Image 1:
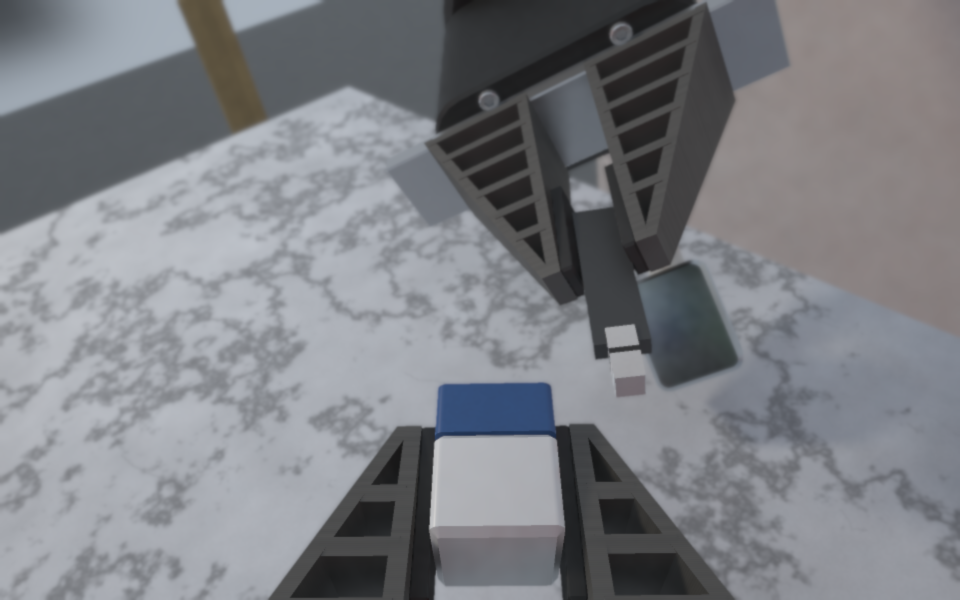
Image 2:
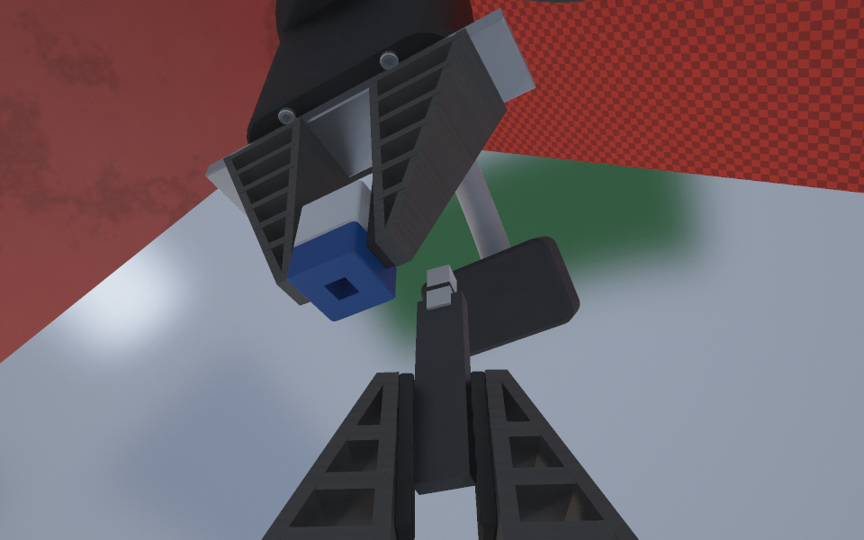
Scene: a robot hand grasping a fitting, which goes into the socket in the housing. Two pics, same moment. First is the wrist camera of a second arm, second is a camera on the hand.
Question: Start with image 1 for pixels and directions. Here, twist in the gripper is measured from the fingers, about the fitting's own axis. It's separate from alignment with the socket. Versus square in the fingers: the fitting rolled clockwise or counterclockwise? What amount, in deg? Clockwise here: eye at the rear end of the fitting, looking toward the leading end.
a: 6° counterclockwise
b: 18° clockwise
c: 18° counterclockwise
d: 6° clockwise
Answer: c
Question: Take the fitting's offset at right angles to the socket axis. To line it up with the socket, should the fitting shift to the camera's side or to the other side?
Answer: the other side
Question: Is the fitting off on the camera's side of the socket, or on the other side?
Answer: the camera's side
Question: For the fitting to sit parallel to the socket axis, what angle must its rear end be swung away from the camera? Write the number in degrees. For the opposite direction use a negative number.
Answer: -3
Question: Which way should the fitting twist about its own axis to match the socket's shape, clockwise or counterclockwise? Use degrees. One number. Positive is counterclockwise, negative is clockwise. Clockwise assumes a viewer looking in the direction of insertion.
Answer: 9
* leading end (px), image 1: (630, 386)
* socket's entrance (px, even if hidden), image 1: (495, 414)
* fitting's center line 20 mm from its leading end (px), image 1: (612, 299)
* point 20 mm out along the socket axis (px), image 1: (493, 323)
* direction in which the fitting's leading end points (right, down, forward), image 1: [-0.01, 0.66, -0.75]
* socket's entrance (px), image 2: (341, 289)
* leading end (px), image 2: (442, 274)
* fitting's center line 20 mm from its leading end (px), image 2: (442, 350)
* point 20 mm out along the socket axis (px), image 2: (331, 367)
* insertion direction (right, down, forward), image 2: [-0.01, -0.72, 0.70]
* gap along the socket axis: 0 mm
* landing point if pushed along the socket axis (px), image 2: (441, 273)
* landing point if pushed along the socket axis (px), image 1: (631, 388)
